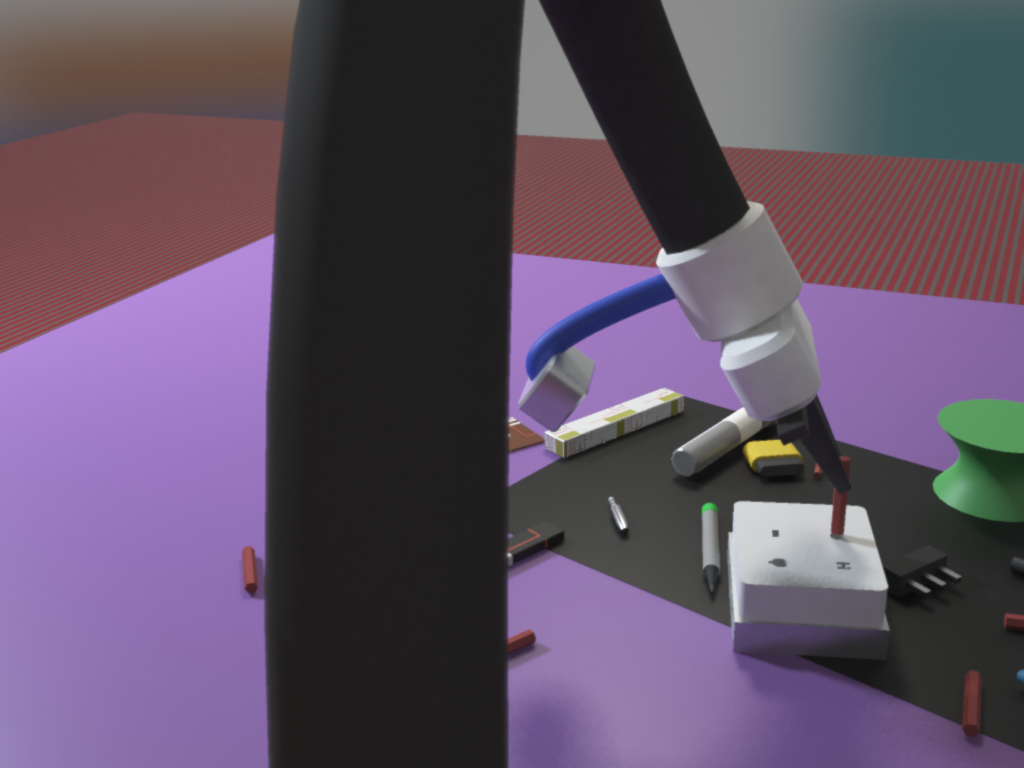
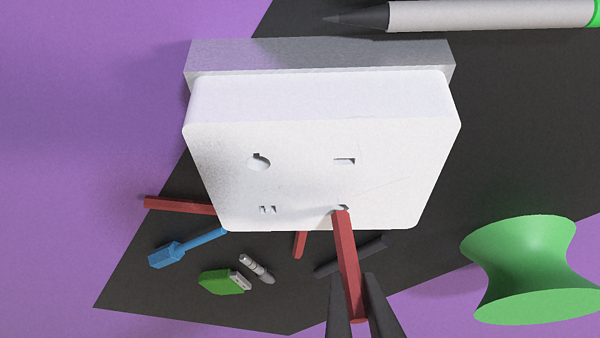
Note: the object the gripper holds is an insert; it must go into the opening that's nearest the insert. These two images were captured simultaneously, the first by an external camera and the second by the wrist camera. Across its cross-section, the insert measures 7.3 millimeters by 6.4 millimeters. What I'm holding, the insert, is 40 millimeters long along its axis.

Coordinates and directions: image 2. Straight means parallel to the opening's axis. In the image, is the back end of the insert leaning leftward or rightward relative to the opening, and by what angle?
Rightward, 5°
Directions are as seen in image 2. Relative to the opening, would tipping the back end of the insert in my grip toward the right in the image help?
No
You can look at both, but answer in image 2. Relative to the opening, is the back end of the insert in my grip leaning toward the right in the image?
Yes
